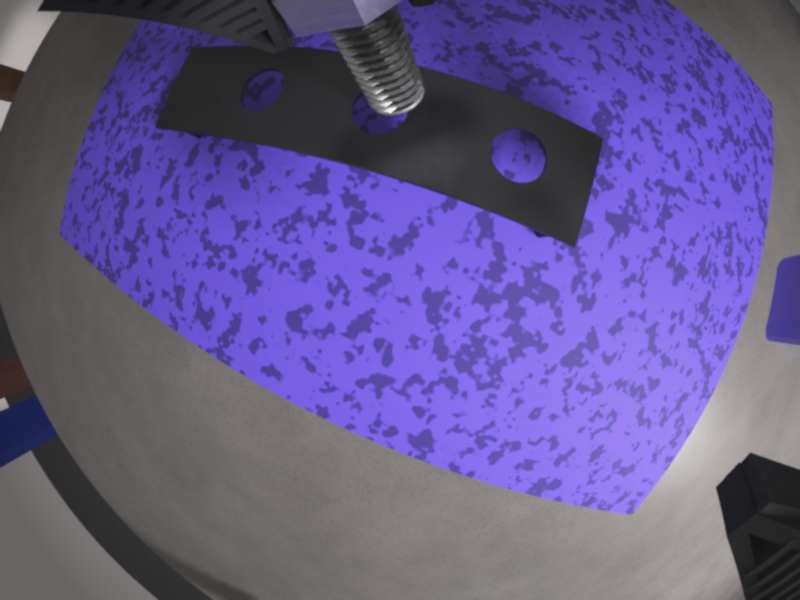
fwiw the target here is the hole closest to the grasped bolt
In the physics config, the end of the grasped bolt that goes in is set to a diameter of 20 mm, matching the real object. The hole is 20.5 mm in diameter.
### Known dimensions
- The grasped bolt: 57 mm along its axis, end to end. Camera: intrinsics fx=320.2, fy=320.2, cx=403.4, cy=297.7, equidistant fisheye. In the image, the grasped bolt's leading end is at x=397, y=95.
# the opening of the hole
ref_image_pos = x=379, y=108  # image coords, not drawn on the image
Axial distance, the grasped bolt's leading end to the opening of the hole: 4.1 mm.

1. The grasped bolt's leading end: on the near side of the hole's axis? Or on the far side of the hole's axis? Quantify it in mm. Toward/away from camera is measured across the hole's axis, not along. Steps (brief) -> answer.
Lower end at x=397, y=95, hole at x=379, y=108
Gap along the axis ≈ 4.1 mm
Pushed straight in, it lands at x=398, y=101
Its miss has a component of 2.8 px to the far side
Scale that way ≈ 2.37 px/mm
Offset = 2.8 / 2.37 = 1.2 mm
=> Far side, 1.2 mm

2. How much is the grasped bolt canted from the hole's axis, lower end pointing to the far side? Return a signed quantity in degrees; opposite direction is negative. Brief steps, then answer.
If it were straight, the grasped bolt would be seen about 29° from end-on
It's seen about 46° from end-on
Its tail end leans 46 - 29 = 17° to the far side, so its lower end points to the near side
=> -17

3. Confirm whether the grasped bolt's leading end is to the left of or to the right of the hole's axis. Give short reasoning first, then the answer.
Lower end at x=397, y=95, hole at x=379, y=108
Gap along the axis ≈ 4.1 mm
Pushed straight in, it lands at x=398, y=101
Its miss has a component of 20.4 px right
Scale that way ≈ 2.83 px/mm
Offset = 20.4 / 2.83 = 7.2 mm
=> Right
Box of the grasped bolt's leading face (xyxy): [372, 78, 422, 115]
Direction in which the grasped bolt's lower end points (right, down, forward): [0.25, 0.13, 0.96]
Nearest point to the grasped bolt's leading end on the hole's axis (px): x=377, y=104
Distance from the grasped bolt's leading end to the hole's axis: 7.3 mm
